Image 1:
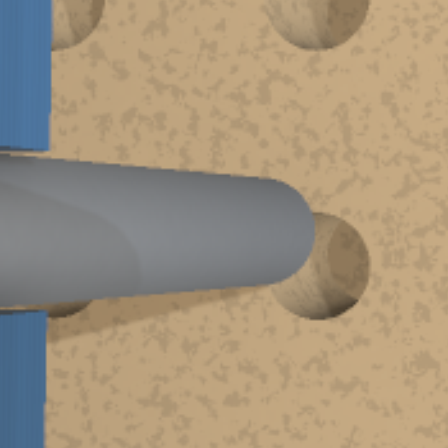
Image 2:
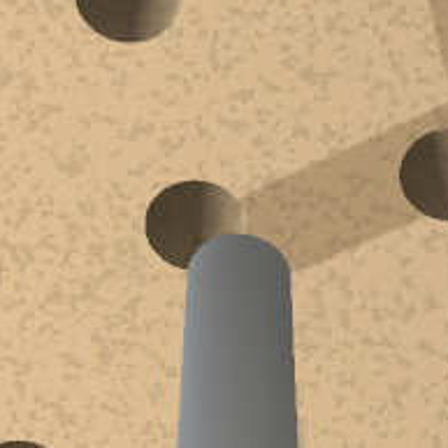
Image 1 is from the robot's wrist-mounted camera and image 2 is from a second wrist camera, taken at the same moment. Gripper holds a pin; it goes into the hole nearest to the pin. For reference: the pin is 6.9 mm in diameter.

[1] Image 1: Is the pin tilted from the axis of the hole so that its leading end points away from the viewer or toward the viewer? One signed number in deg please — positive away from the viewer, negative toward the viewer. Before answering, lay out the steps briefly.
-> If it were straight, the pin would be seen about 21° from end-on
It's seen about 20° from end-on
Its tail end leans 21 - 20 = 1° toward the viewer, so its leading end points away from the viewer
So: 1
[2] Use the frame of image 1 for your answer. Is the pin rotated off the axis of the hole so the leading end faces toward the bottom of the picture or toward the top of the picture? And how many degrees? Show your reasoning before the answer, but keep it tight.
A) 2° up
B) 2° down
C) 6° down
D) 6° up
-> Leading end at (262, 231)
30 mm back along its center line: (25, 230)
If it were straight, that would be at (18, 260)
The difference has a component of 28.2 px toward the top of the picture
At about 21.68 px/mm, that's 28.2 / 21.68 = 1.3 mm
Its tail end leans asin(1.3 / 30) = 2° that way, so its leading end points toward the bottom of the picture
So: B
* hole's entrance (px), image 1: (317, 266)
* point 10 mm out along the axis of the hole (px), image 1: (260, 277)
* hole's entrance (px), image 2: (196, 226)
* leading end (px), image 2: (238, 277)
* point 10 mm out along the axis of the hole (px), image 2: (190, 314)
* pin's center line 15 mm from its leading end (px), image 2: (237, 439)
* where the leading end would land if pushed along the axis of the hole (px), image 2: (239, 249)
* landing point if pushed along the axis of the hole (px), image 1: (281, 229)
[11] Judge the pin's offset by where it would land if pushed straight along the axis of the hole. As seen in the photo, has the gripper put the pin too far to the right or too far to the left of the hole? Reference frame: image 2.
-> It has put it too far to the right.
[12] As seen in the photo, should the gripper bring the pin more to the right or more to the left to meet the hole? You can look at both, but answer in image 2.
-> It should bring it more to the left.
